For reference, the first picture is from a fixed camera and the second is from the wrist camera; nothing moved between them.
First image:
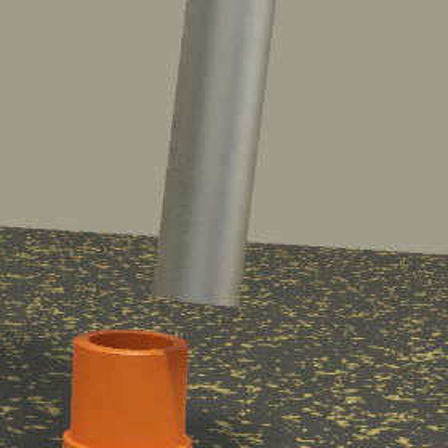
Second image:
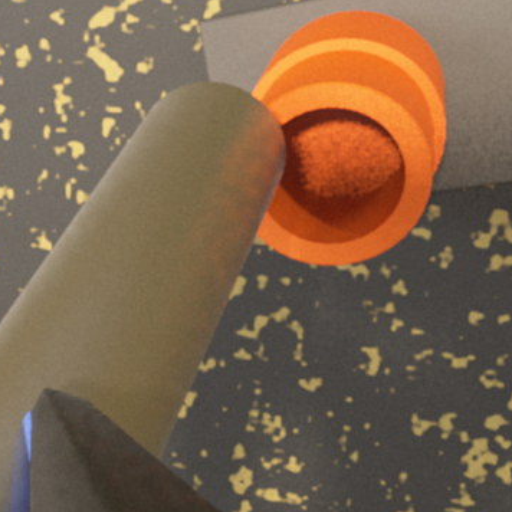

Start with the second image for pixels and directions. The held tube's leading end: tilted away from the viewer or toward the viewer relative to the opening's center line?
Toward
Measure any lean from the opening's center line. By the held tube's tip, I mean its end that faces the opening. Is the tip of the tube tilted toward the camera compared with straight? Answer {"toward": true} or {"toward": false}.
{"toward": true}
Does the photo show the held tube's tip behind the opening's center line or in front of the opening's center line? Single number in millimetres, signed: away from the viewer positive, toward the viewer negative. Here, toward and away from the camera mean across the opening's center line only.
-1.2
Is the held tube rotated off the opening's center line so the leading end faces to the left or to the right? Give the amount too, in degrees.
Right, 1°
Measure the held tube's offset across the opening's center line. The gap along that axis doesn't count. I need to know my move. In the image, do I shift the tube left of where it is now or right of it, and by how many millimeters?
Right of it, 19.0 mm
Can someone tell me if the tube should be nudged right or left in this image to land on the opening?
It should be nudged right.
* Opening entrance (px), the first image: (131, 341)
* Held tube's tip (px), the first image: (195, 300)
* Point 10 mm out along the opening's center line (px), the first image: (132, 305)
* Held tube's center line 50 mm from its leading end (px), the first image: (217, 112)
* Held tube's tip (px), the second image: (210, 151)
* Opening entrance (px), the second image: (329, 176)
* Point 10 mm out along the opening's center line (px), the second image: (324, 194)
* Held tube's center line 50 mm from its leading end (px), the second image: (127, 299)
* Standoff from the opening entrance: 13.6 mm
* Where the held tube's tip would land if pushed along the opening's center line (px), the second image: (223, 130)
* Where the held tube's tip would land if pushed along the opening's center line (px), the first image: (192, 350)
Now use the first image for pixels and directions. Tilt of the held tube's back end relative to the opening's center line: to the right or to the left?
Right
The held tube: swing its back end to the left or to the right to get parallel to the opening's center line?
Left
